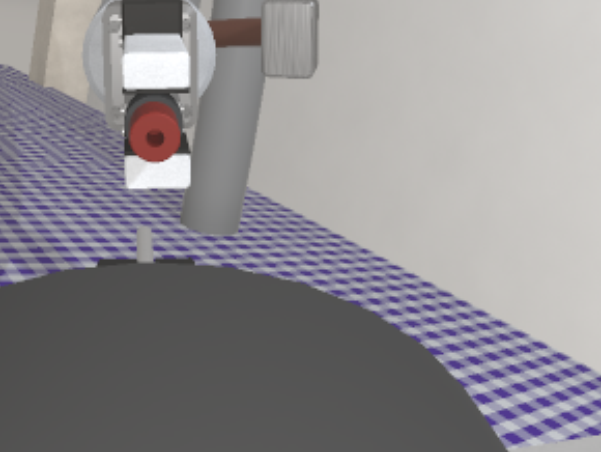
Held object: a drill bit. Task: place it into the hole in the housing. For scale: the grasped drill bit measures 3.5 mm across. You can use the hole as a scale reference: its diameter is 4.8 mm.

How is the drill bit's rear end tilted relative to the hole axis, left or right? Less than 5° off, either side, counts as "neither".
neither
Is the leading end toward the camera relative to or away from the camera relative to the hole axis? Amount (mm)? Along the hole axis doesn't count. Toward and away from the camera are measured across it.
Away, 15 mm
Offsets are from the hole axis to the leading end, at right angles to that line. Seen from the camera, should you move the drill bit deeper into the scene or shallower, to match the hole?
Shallower
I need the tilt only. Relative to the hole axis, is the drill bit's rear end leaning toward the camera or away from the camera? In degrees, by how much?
Away, 2°
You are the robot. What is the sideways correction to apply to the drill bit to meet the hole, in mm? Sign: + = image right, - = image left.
+4 mm
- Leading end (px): (144, 232)
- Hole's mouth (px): (155, 138)
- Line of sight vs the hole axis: 15°
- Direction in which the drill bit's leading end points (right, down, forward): [0.00, -0.33, 0.94]
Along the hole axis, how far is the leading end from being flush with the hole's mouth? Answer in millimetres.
Unclear when looking along the axis: probably 19 to 39 mm. A side view would settle it.
